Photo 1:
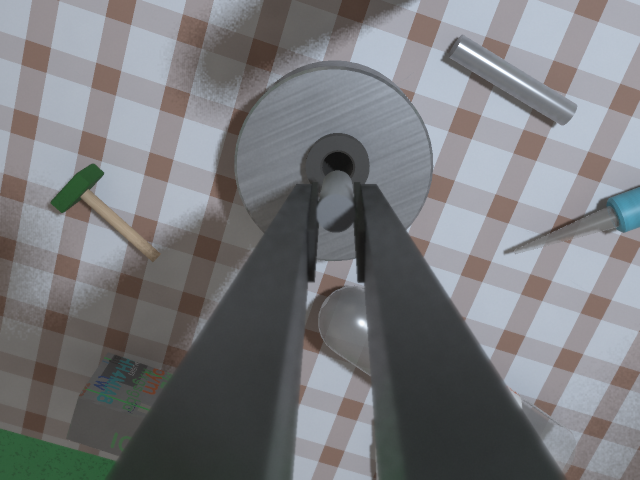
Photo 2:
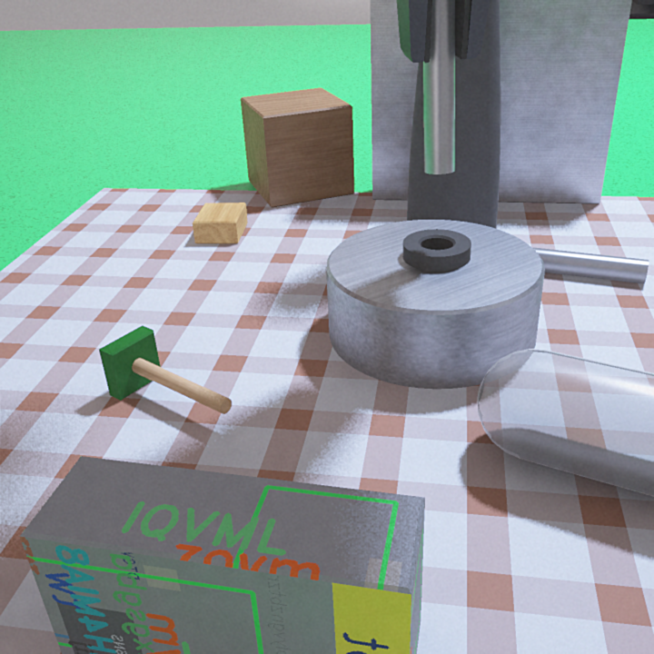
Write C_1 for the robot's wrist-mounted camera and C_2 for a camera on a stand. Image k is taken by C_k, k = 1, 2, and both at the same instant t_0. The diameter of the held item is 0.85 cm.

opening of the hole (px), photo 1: (337, 167)
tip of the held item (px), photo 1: (337, 185)
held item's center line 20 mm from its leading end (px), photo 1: (336, 195)
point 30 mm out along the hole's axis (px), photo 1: (337, 192)
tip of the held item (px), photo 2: (439, 171)
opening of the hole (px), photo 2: (436, 242)
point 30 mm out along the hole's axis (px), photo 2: (440, 143)
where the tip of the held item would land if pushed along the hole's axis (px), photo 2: (436, 242)
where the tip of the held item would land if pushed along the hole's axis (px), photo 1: (337, 167)

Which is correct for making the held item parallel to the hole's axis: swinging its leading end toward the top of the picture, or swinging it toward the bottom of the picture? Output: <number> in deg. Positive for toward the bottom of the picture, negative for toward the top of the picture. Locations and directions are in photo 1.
-7

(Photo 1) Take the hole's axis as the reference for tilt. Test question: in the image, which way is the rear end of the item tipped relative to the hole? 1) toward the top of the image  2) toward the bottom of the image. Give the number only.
1

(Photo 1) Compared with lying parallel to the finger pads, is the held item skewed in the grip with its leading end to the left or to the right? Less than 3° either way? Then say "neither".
neither

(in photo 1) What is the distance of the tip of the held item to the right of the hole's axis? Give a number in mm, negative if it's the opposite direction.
0.0
